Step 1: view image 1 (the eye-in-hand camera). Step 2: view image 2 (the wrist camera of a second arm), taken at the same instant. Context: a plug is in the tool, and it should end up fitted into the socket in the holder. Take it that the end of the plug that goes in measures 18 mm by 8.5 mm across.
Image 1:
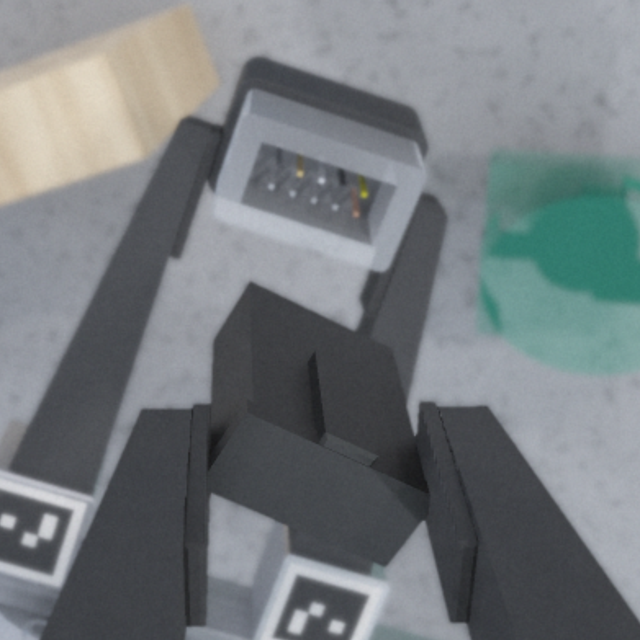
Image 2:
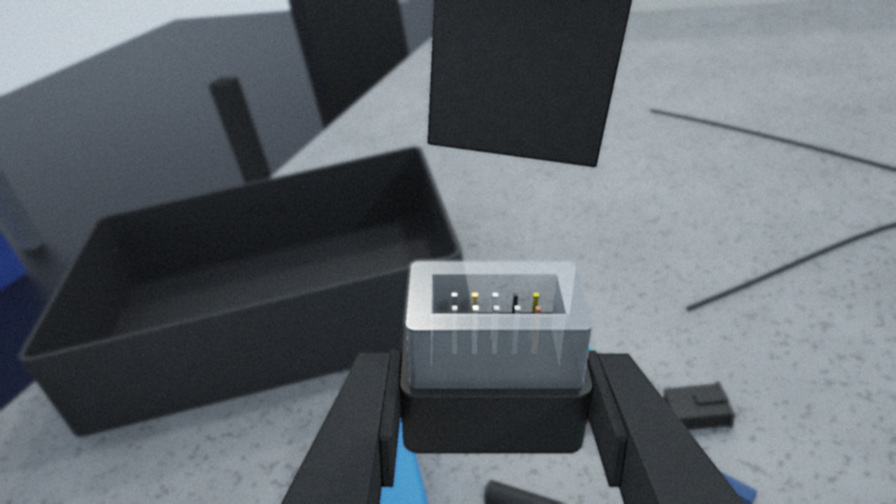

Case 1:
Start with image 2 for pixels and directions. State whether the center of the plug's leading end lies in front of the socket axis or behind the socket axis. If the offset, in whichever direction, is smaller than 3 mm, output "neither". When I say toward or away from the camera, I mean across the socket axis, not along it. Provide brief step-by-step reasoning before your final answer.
Image 2: leading end at [514, 141], socket at [496, 293]
Image 1: leading end at [302, 342], socket at [317, 195]
Let g be the gap along the axis, d the offset away from image 2's camera, and s the offset to the right in image 2
s ≈ 1.1 mm
In image 2 it looks 16.9 mm out along the axis: 0.79 g + 0.62 d = 16.9
In image 1 it looks 16.3 mm out along the axis: 0.37 g - 0.82 d + 0.43 s = 16.3
Solving: g = 27.0 mm, d = -7.1 mm
Final answer: In front
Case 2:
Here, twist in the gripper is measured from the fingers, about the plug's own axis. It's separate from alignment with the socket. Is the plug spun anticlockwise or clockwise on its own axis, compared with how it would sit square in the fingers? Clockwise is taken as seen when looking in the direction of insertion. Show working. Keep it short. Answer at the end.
Across its leading end, its midline runs from [434, 130] to [596, 152]
Square in the fingers, that would run from [436, 147] to [585, 135]
So it's rolled about 29° clockwise
Final answer: Clockwise
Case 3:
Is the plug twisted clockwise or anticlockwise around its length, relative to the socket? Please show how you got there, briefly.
Across its leading end, its midline runs from [434, 130] to [596, 152]
Matched to the socket, that would run from [433, 136] to [594, 145]
So it's rolled about 11° clockwise
Final answer: Clockwise
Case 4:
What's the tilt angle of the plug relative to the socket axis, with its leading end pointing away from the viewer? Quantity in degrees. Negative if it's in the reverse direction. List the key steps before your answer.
Leading end at [514, 141]
10 mm back along its center line: [525, 51]
If it were straight, that would be at [519, 51]
The difference has a component of 0.2 px away from the viewer
At about 2.96 px/mm, that's 0.2 / 2.96 = 0.1 mm
Its back end leans asin(0.1 / 10) = 1° that way, so its leading end points toward the viewer
Final answer: -1
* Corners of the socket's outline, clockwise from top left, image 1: [261, 141], [397, 186], [372, 246], [239, 203]
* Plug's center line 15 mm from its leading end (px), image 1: [311, 423]
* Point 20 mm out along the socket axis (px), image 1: [320, 260]
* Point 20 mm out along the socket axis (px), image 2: [503, 168]
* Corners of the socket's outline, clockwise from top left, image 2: [432, 273], [556, 273], [566, 313], [430, 313]
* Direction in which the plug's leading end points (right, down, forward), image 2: [-0.06, 0.83, 0.55]
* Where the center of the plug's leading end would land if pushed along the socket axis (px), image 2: [502, 325]
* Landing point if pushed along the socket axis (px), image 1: [302, 241]
